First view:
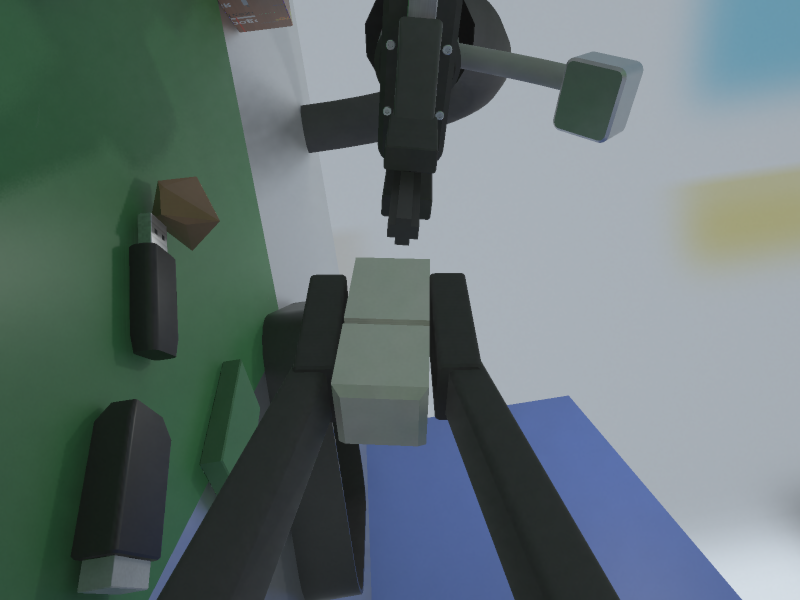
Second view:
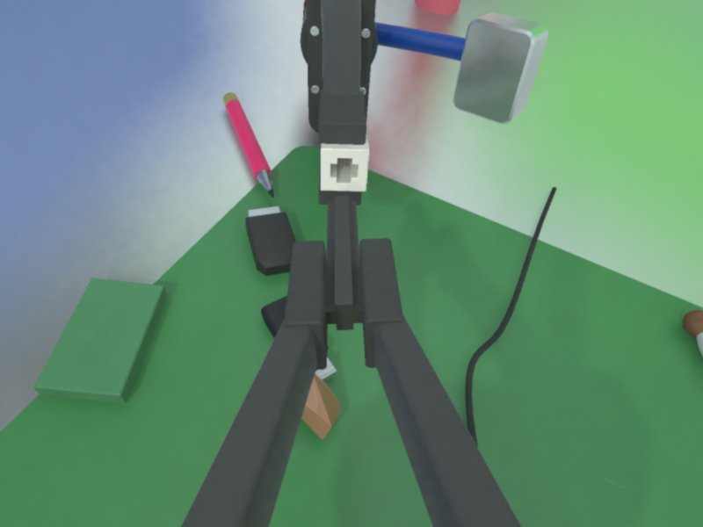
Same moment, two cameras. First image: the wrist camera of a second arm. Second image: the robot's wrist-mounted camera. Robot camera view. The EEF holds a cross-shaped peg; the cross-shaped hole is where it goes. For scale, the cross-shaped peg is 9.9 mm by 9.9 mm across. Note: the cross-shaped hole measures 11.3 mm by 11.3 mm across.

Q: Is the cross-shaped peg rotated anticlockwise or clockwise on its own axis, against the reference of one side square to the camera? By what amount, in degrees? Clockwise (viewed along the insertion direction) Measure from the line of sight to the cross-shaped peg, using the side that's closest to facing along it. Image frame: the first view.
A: Anticlockwise, 0.2°
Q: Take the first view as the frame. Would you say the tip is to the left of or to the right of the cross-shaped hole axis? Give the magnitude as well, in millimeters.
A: Right, 1.4 mm
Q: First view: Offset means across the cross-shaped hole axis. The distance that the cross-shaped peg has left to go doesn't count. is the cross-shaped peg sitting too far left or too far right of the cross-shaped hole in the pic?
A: too far right
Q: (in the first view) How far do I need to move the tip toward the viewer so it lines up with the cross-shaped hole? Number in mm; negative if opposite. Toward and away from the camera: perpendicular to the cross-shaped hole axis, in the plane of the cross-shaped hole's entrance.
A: 1.2
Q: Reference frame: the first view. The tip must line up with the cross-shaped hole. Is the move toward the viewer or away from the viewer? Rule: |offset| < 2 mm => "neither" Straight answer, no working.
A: neither
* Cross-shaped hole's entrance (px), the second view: [344, 171]
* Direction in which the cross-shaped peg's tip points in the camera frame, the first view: [-0.05, 0.65, -0.76]
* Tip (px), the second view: [342, 207]
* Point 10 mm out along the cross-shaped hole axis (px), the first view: [395, 264]
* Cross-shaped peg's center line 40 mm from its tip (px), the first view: [407, 173]
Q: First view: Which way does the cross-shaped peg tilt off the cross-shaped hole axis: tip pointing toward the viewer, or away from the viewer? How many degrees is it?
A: 0.0°
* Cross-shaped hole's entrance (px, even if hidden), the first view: [393, 286]
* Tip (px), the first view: [402, 232]
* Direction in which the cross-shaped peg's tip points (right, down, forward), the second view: [-0.03, -0.65, 0.76]
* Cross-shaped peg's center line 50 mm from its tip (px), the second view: [344, 310]
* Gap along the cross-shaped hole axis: 28.7 mm
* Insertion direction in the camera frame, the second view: [-0.03, -0.65, 0.76]
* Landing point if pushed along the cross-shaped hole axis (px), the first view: [398, 290]
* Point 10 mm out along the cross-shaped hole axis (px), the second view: [344, 183]
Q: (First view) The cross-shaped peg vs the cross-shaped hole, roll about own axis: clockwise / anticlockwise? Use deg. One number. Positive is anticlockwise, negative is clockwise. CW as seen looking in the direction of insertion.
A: 4.1
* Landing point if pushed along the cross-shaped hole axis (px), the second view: [341, 168]
